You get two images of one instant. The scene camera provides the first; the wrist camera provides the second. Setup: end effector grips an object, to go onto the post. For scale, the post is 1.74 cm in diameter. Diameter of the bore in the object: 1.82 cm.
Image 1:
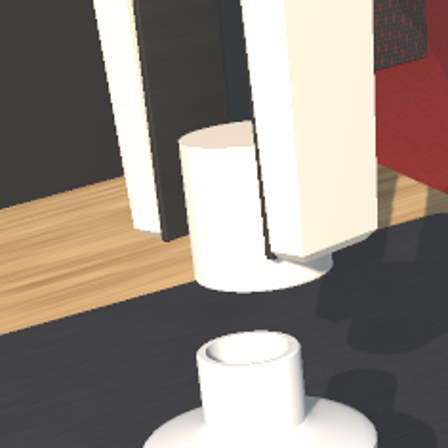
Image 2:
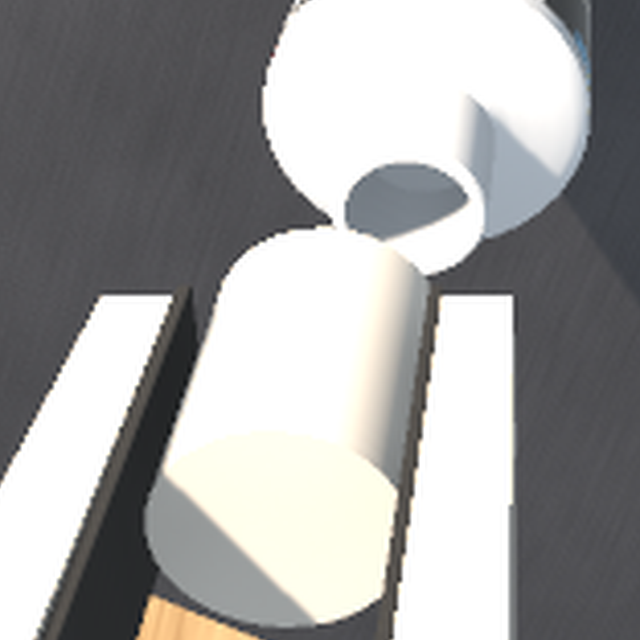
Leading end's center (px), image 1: x=263, y=271
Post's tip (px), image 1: x=247, y=348
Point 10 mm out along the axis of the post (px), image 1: x=241, y=290
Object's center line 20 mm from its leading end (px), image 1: x=250, y=148
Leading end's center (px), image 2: x=329, y=316
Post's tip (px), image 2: x=408, y=215
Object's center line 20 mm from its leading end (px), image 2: x=284, y=504
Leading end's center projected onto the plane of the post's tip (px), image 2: x=354, y=212
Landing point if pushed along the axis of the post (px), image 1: x=272, y=355
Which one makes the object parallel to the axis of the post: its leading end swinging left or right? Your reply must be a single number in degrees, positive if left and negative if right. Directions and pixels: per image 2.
0
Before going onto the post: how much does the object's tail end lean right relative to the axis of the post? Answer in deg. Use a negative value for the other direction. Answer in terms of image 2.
0
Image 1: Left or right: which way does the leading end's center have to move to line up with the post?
Left
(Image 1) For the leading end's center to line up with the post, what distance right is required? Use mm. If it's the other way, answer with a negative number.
-3.8
